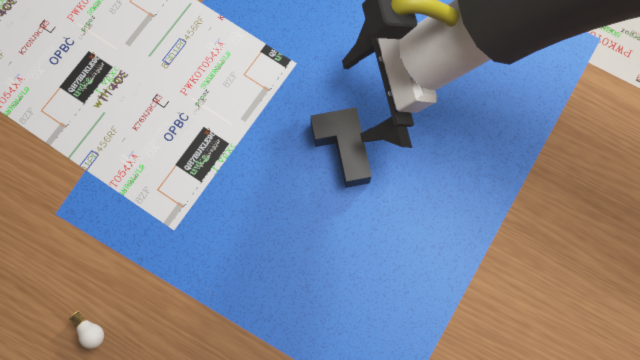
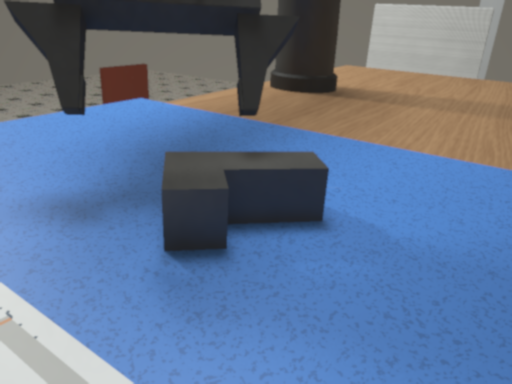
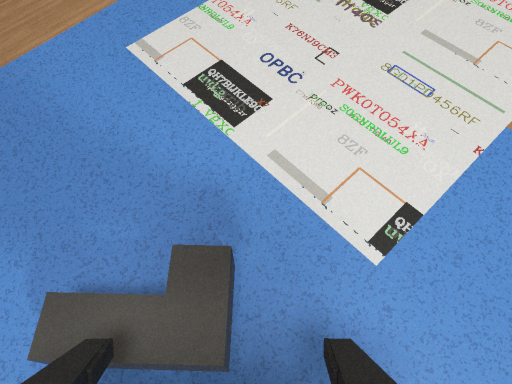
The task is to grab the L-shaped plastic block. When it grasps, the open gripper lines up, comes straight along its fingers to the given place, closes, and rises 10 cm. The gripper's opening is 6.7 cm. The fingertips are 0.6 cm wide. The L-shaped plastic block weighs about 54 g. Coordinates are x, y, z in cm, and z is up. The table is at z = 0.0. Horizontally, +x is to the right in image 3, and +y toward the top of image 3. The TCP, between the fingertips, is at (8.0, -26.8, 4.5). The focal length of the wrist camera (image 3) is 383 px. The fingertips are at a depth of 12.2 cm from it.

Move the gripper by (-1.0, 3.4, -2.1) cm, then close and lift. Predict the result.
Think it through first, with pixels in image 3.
Open fingertips: (120, 264) and (283, 263)
Their height above the table: 2.5 cm
Way in: clear.
The fingers overlap it by 0.5 cm from their tips.
Width at the pads: 2.4 cm
Once gripped, the pads press on it head-on.
Weight: about 54 g
Center of mass: (155, 320)
The pads can hold that.
Answer: It's held firmly, and lifts cleanly.

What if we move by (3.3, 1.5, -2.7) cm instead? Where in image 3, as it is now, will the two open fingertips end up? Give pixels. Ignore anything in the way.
(226, 314) and (394, 314)

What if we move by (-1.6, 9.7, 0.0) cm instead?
(116, 114) and (267, 113)
